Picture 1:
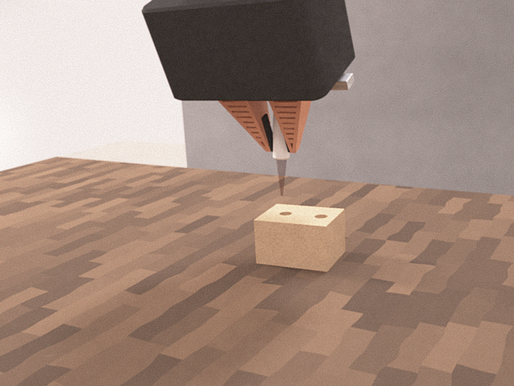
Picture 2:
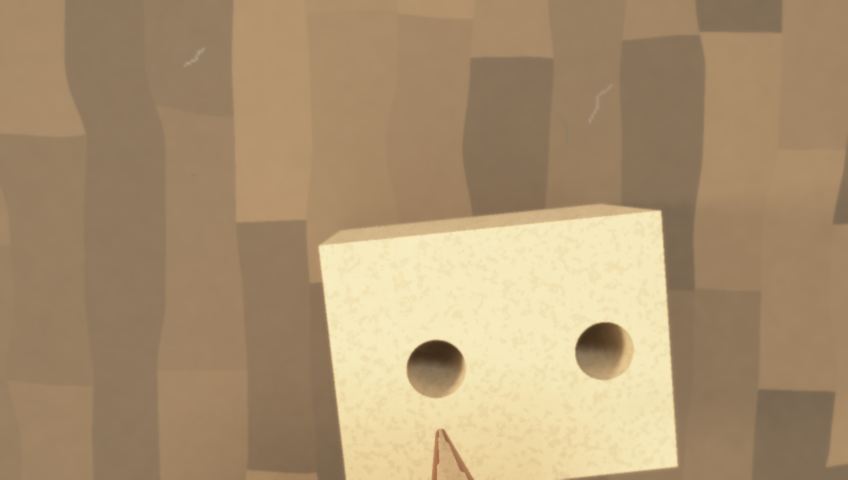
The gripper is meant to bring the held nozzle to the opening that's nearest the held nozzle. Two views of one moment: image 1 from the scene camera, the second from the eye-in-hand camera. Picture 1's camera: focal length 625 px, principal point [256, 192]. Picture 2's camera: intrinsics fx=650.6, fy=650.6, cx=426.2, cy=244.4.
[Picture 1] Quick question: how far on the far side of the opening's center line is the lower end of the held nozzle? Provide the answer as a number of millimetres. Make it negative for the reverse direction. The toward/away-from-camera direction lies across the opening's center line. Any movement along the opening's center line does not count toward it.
-4.0
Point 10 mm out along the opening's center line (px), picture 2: [439, 389]
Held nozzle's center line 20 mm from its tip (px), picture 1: [281, 167]
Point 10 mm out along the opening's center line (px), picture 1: [285, 199]
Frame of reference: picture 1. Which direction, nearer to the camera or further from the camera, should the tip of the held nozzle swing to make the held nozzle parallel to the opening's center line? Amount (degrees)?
0 deg
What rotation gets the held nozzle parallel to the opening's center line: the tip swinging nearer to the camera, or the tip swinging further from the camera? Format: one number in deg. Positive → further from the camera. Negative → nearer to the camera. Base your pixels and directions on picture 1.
0
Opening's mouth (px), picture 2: [436, 369]
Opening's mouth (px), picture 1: [285, 213]
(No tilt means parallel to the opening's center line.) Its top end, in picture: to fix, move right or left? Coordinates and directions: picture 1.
left
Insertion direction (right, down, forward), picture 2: [-0.03, -0.10, 1.00]
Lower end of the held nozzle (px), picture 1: [281, 195]
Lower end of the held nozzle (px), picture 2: [440, 433]
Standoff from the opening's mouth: 13.9 mm
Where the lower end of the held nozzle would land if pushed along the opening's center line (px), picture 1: [282, 215]
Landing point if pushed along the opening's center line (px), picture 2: [436, 398]
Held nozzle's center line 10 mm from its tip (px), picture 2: [448, 465]
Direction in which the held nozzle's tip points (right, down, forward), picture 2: [-0.06, -0.09, 0.99]
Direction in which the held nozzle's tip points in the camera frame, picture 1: [0.02, 0.96, 0.27]
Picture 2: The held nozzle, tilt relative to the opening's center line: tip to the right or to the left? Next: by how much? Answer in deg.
2 deg left
